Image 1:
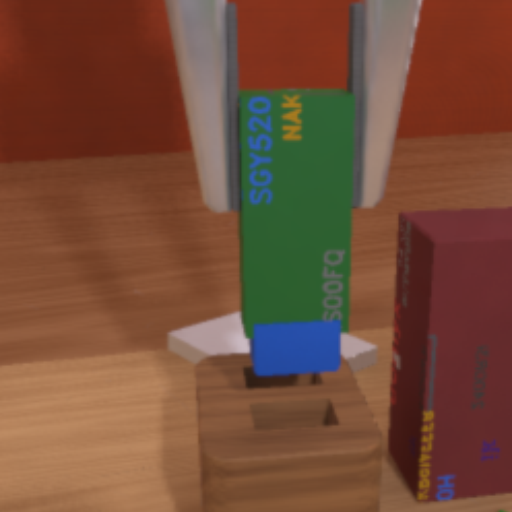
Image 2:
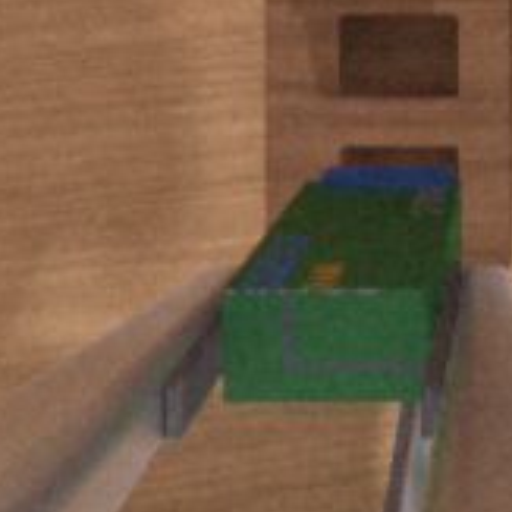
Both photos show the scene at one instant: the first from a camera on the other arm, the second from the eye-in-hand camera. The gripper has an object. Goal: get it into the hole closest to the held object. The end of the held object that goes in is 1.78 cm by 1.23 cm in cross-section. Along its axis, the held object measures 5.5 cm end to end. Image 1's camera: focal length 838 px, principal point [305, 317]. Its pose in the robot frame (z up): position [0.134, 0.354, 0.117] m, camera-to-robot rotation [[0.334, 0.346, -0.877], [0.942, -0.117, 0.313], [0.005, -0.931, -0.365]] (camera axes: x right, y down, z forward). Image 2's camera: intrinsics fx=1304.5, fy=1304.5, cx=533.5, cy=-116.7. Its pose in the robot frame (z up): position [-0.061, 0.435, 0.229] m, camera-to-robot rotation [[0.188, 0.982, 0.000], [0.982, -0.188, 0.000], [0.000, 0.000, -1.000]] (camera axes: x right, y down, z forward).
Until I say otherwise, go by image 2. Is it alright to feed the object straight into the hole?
Yes. It's lined up and straight, so slide it straight in.
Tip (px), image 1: [293, 362]
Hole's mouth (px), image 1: [293, 414]
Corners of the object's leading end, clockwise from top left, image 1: [251, 353], [328, 348], [338, 371], [256, 376]
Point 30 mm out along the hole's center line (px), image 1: [293, 283]
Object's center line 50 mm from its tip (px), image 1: [293, 122]
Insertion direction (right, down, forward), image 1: [-0.01, 0.93, 0.36]
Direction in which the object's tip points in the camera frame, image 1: [-0.01, 0.93, 0.36]
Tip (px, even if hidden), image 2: [390, 207]
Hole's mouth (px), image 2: [399, 187]
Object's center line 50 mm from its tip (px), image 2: [337, 327]
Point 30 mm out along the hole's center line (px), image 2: [375, 241]
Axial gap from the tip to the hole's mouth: 12.4 mm
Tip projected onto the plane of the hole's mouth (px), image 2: [399, 187]
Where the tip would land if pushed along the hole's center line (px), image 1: [293, 414]
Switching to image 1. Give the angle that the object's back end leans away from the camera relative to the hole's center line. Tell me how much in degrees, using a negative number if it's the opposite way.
0
